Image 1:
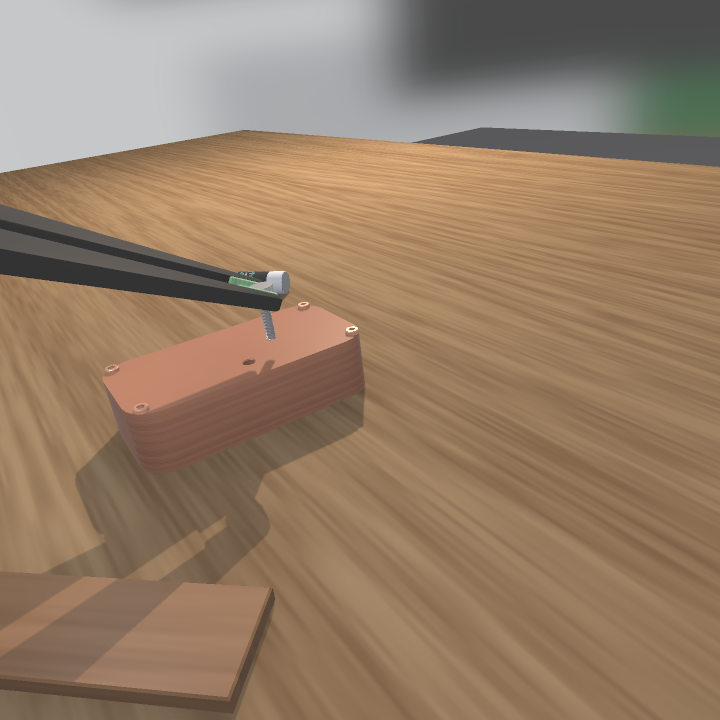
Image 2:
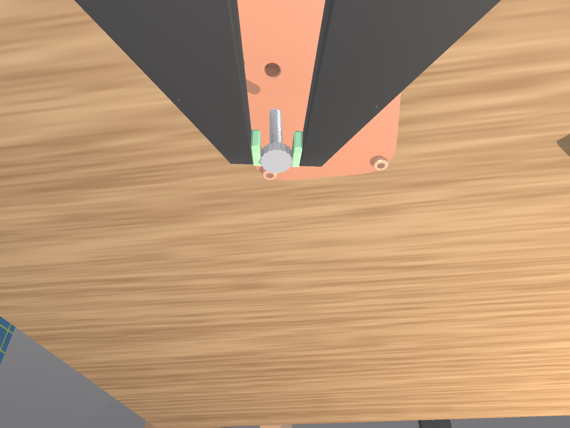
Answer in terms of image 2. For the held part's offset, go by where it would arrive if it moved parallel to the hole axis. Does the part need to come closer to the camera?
Yes.
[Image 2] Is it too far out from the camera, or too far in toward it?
Too far out from the camera, 11.2 mm.
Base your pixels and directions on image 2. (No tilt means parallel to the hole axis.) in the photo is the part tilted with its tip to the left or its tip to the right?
left
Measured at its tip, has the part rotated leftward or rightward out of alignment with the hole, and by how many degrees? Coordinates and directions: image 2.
Leftward, 2°
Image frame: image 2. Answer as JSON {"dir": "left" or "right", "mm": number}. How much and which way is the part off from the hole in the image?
{"dir": "right", "mm": 1.4}
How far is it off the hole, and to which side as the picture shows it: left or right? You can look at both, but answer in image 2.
1.4 mm to the right
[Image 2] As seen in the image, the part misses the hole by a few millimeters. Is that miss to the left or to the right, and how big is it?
To the right, 1.4 mm
